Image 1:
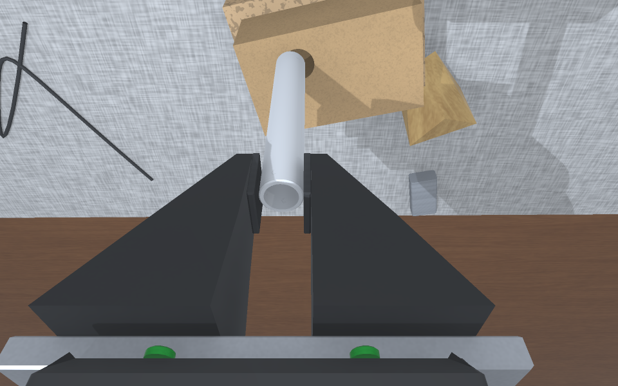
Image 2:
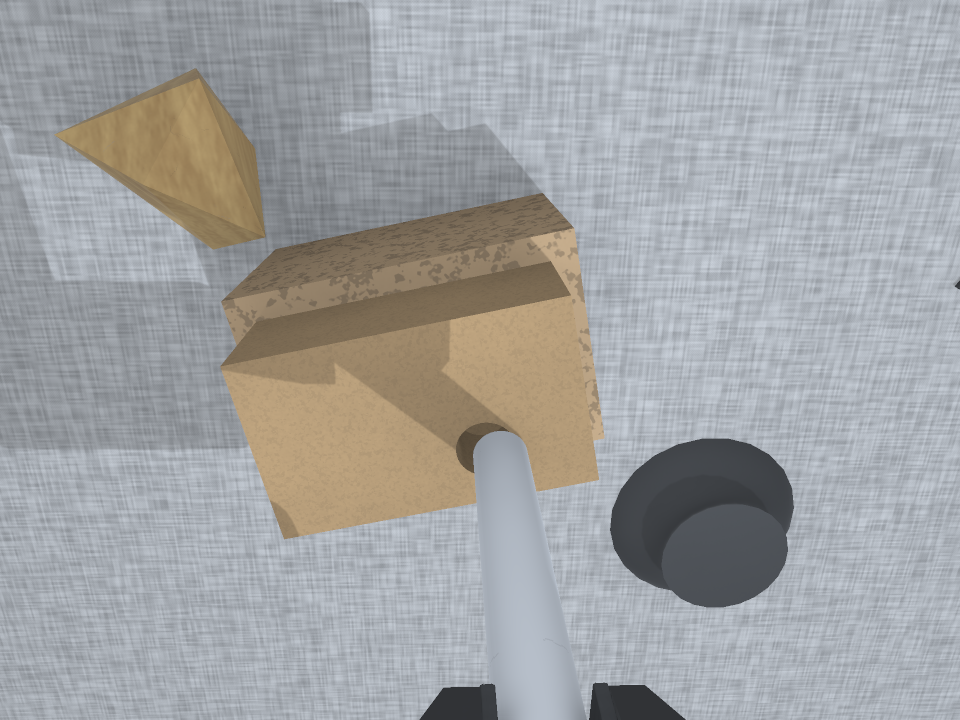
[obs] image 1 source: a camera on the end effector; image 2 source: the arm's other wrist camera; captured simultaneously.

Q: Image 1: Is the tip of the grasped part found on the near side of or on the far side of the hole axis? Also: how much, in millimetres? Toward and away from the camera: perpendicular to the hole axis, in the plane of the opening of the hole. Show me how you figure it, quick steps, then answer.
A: Image 1: leading end at (290, 65), hole at (298, 64)
Image 2: leading end at (500, 455), hole at (485, 449)
Let g be the gap along the axis, d the offset away from image 1's camera, and s the offset to the right in image 1
s ≈ -3.3 mm
In image 1 it looks 0.5 mm out along the axis: 0.42 g + 0.91 d + 0.02 s = 0.5
In image 2 it looks 1.7 mm out along the axis: 0.5 g - 0.85 d - 0.17 s = 1.7
Solving: g = 1.9 mm, d = -0.2 mm
So: 0.2 mm to the near side

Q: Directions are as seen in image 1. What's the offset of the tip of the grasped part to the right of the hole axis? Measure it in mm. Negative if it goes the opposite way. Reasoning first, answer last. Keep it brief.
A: Leading end at (290, 65), hole at (298, 64)
Gap along the axis ≈ 1.8 mm
Pushed straight in, it lands at (290, 63)
Its miss has a component of 7.5 px left
Scale that way ≈ 2.26 px/mm
Offset = 7.5 / 2.26 = 3.3 mm
So: -3.3

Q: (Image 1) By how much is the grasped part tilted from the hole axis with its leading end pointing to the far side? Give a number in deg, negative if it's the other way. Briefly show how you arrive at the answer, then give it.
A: Leading end at (290, 65)
50 mm back along its center line: (286, 129)
If it were straight, that would be at (286, 129)
The difference has a component of 0.0 px to the near side
At about 2.41 px/mm, that's 0.0 / 2.41 = 0.0 mm
Its tail end leans asin(0.0 / 50) = 0° that way
So: 0
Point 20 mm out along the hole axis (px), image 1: (297, 86)
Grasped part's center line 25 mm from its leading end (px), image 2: (509, 518)
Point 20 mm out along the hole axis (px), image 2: (491, 496)
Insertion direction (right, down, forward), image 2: [-0.03, -0.37, 0.93]
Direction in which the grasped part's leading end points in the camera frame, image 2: [-0.03, -0.37, 0.93]
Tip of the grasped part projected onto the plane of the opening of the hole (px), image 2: (499, 451)

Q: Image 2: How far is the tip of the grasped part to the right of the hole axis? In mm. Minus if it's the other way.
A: 3.2
